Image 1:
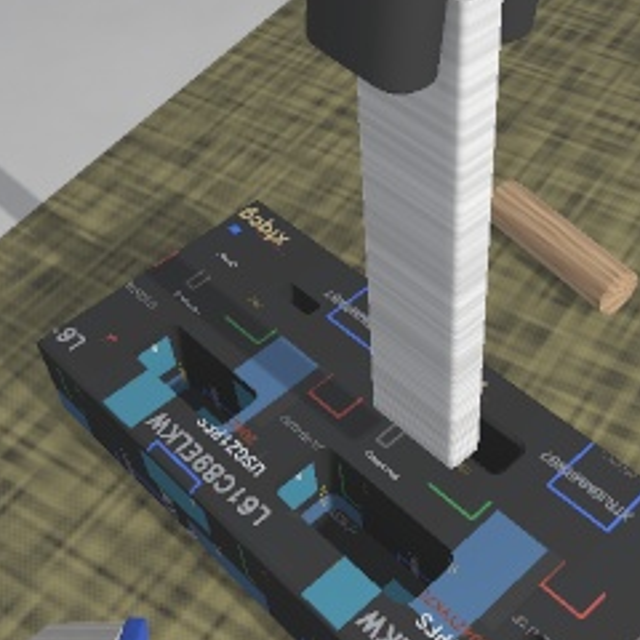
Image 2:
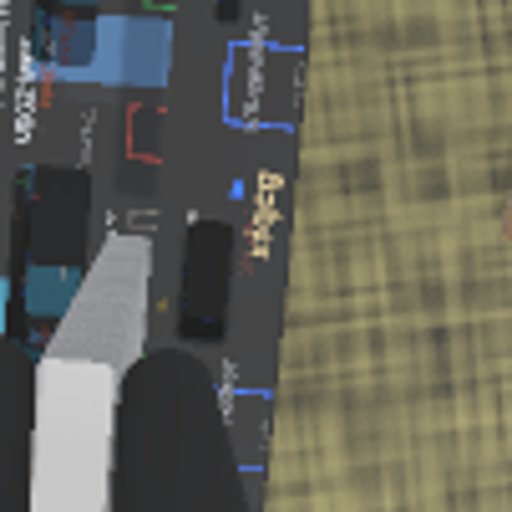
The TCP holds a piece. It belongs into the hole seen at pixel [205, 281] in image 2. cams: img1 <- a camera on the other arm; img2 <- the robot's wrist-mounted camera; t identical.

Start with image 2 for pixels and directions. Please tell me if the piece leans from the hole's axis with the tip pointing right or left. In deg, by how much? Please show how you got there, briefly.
Tip at [124, 296]
50 mm back along its center line: [106, 354]
If it were straight, that would be at [94, 348]
The difference has a component of 11.6 px right
At about 6.56 px/mm, that's 11.6 / 6.56 = 1.8 mm
Its back end leans asin(1.8 / 50) = 2° that way, so its tip points left
Final answer: Left, 2°
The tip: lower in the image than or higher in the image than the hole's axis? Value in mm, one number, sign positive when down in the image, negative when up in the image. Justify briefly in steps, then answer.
Tip at [124, 296], hole at [205, 281]
Gap along the axis ≈ 17.8 mm
Pushed straight in, it lands at [132, 282]
Its miss has a component of 2.8 px down in the image
Scale that way ≈ 4.87 px/mm
Offset = 2.8 / 4.87 = 0.6 mm
Final answer: 0.6
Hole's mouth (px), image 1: [469, 429]
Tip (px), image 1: [424, 424]
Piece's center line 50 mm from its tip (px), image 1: [424, 248]
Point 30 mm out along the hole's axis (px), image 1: [468, 341]
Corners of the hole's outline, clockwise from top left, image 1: [415, 411], [444, 387], [524, 447], [495, 474]
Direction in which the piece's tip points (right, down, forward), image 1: [0.02, 0.70, 0.72]
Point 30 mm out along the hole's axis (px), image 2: [201, 305]
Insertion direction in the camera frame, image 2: [0.08, -0.18, 0.98]
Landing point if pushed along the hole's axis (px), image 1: [427, 474]
